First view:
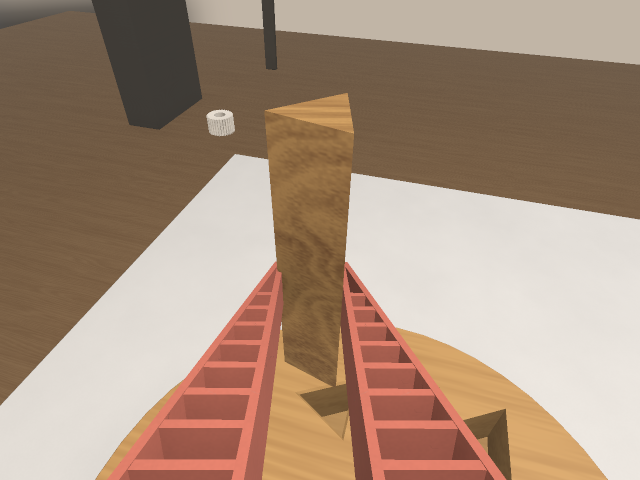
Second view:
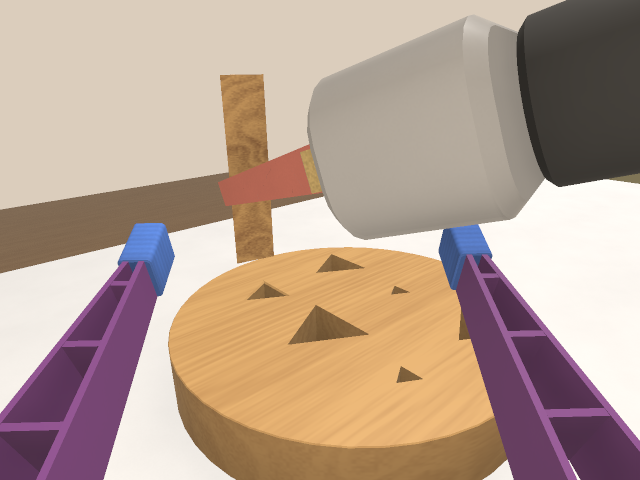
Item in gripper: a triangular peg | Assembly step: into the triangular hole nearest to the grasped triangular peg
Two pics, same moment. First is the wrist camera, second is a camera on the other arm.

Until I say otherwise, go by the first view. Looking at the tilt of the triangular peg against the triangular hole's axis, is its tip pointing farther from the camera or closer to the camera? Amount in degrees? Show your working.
If it were straight, the triangular peg would be seen about 33° from end-on
It's seen about 32° from end-on
Its rear end leans 33 - 32 = 1° closer to the camera, so its tip points farther from the camera
=> 1 deg farther

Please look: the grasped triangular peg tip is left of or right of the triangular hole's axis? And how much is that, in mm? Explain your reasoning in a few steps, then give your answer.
Tip at [318, 361], triangular hole at [331, 402]
Gap along the axis ≈ 26.9 mm
Pushed straight in, it lands at [317, 395]
Its miss has a component of 15.2 px left
Scale that way ≈ 2.24 px/mm
Offset = 15.2 / 2.24 = 6.8 mm
=> 6.8 mm left

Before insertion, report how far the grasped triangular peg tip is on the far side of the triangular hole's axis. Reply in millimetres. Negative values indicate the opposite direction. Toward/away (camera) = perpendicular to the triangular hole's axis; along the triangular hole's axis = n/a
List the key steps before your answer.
The first view: tip at [318, 361], triangular hole at [331, 402]
The second view: tip at [252, 256], triangular hole at [265, 291]
Let g be the gap along the axis, d the offset away from the first view's camera, and s the offset to the right in the first view
s ≈ -6.8 mm
In the first view it looks 14.6 mm out along the axis: 0.47 g + 0.88 d + 0.03 s = 14.6
In the second view it looks 22.7 mm out along the axis: 0.89 g + 0.32 d + 0.32 s = 22.7
Solving: g = 27.1 mm, d = 2.3 mm
=> 2.3

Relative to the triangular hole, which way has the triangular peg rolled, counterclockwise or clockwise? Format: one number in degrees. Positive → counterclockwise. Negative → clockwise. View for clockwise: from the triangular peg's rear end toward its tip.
16
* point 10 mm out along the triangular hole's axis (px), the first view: [332, 390]
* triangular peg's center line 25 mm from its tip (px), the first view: [318, 323]
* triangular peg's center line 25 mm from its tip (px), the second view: [249, 217]
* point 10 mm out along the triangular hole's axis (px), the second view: [264, 277]
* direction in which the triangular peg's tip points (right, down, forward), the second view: [0.02, 0.93, 0.36]
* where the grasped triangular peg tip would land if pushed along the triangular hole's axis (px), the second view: [255, 294]
